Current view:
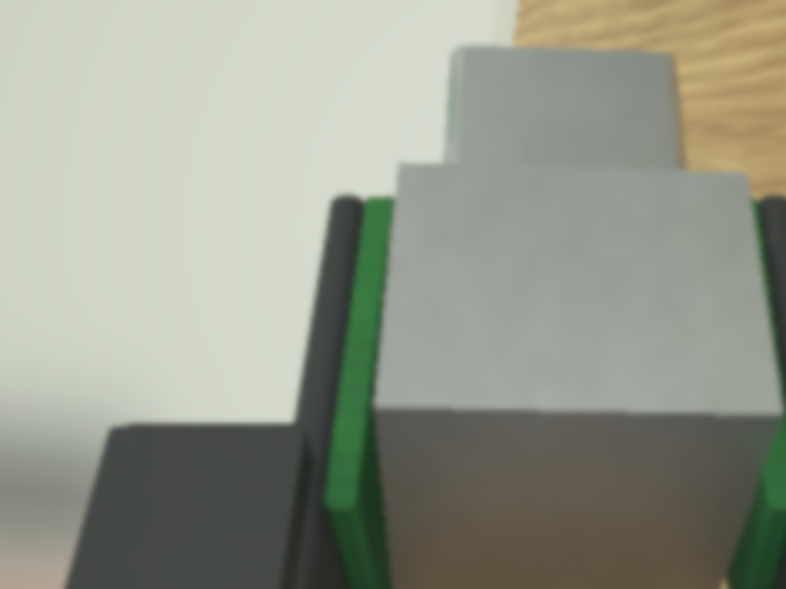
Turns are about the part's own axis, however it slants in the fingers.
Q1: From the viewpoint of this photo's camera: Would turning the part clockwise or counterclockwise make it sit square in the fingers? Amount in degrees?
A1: counterclockwise, 3 deg

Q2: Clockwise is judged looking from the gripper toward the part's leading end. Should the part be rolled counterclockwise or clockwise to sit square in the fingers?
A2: counterclockwise

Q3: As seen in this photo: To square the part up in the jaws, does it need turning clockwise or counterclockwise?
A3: counterclockwise

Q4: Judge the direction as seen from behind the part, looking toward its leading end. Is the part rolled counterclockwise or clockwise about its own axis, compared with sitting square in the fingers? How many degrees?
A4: clockwise, 3 deg
